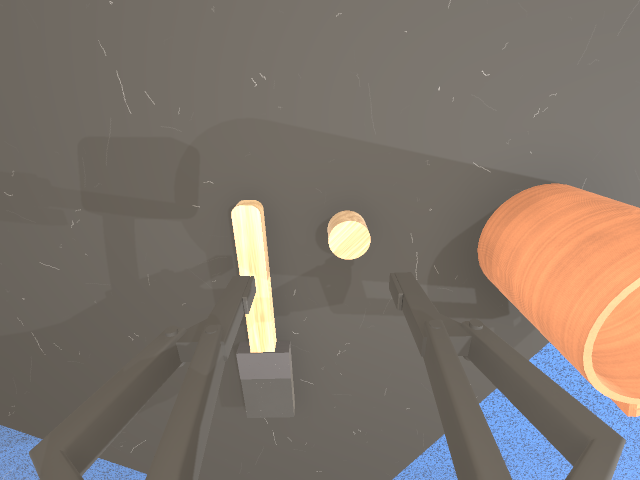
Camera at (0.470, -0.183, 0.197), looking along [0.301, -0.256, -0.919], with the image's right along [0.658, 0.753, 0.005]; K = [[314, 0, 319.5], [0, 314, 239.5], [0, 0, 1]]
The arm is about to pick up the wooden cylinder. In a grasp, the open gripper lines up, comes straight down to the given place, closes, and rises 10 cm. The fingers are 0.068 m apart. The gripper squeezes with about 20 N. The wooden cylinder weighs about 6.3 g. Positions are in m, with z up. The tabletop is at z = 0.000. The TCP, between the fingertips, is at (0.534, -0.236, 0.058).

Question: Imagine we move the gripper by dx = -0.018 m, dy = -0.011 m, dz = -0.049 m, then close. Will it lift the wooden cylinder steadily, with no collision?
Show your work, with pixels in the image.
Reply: Open fingertips: (237, 235) and (343, 233)
Their height above the table: 0.010 m
Way in: a finger hits the wooden cylinder at (347, 233).
Answer: No

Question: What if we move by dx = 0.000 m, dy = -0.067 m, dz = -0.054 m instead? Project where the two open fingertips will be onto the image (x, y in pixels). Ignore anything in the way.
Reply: (204, 297) and (298, 295)

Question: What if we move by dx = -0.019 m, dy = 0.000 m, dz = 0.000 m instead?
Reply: (227, 257) and (365, 254)

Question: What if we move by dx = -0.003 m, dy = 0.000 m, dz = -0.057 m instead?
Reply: (267, 236) and (369, 234)
